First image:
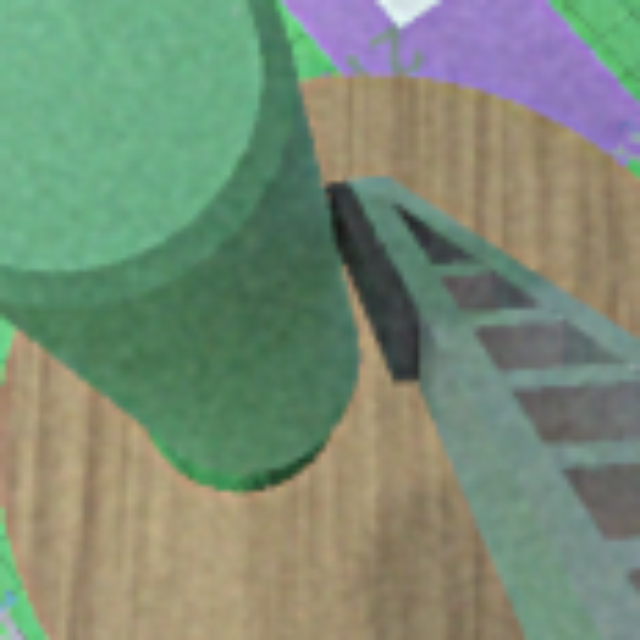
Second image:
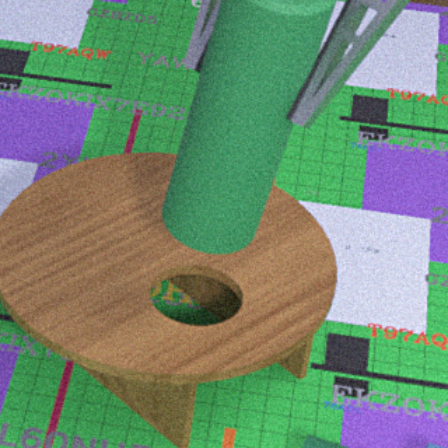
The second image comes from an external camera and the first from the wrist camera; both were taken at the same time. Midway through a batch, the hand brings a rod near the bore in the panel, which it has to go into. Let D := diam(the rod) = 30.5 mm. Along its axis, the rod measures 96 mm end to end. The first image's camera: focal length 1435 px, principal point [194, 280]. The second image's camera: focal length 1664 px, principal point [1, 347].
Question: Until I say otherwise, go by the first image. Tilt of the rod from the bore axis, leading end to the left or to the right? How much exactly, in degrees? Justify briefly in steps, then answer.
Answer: Leading end at [245, 359]
50 mm back along its center line: [182, 261]
If it were straight, that would be at [262, 254]
The difference has a component of 80.8 px to the left
At about 10.17 px/mm, that's 80.8 / 10.17 = 7.9 mm
Its top leans asin(7.9 / 50) = 9° that way, so its leading end points to the right
So: Right, 9°

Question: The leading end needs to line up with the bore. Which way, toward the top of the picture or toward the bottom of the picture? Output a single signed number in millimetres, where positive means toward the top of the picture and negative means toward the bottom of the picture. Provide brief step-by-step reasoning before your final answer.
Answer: Leading end at [245, 359], bore at [239, 391]
Gap along the axis ≈ 29.0 mm
Pushed straight in, it lands at [238, 399]
Its miss has a component of 7.8 px toward the bottom of the picture
Scale that way ≈ 6.51 px/mm
Offset = 7.8 / 6.51 = 1.2 mm
So: 1.2
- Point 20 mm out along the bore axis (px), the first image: [243, 364]
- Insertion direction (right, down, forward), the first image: [0.00, 0.26, 0.97]
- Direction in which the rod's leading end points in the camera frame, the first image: [0.16, 0.25, 0.96]
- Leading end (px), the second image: [207, 223]
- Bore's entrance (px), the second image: [196, 294]
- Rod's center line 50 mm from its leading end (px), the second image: [245, 103]
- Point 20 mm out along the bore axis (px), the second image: [202, 247]
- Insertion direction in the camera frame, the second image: [-0.02, 0.74, 0.68]
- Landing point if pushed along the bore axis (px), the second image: [198, 293]
